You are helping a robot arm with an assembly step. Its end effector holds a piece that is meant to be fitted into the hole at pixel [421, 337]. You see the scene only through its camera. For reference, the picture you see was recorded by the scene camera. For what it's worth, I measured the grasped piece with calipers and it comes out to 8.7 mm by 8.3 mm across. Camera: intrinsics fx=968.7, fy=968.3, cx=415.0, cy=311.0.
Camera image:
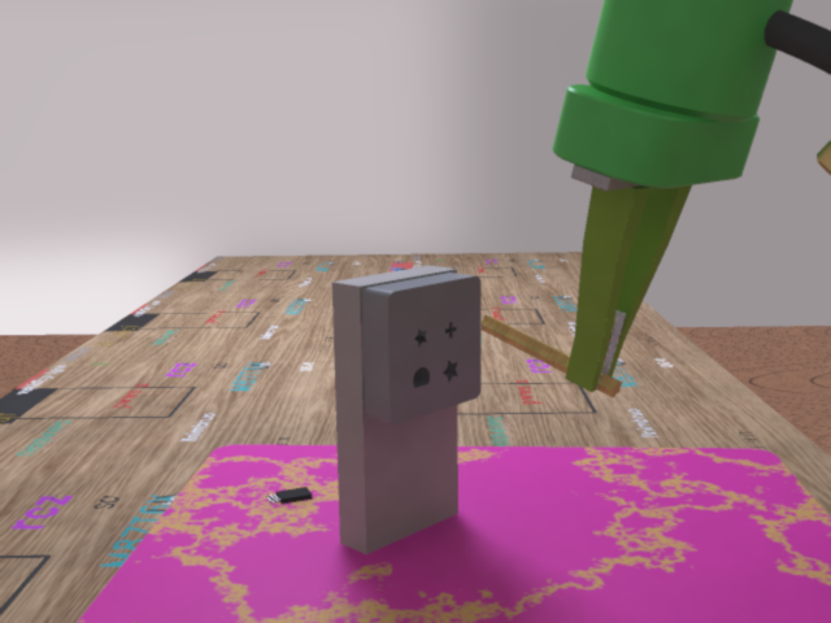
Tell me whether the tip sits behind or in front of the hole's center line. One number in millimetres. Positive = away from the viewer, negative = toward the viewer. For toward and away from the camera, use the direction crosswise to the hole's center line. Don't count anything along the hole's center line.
2.3

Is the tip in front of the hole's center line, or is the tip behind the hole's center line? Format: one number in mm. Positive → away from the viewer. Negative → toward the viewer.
2.3

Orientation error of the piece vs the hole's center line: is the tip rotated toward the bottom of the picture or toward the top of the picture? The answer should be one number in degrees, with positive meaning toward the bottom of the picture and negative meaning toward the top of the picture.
-15

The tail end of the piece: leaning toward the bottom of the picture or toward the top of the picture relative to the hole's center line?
Down

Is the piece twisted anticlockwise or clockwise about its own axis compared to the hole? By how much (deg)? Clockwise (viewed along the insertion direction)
Hard to tell from this view: somewhere between 19 degrees clockwise and 9 degrees anticlockwise. I'd look again from closer, or from another side.

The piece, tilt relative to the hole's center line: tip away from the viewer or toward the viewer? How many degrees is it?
Toward, 7 degrees

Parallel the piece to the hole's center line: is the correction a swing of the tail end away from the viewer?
No

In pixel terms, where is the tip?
(484,321)

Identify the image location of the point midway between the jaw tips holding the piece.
(587,381)

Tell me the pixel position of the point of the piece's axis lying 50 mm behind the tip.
(564,362)

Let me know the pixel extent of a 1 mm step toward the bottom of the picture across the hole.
1.9

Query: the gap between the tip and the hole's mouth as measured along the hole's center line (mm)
38.9 mm

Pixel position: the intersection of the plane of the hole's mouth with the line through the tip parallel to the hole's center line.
(428,312)
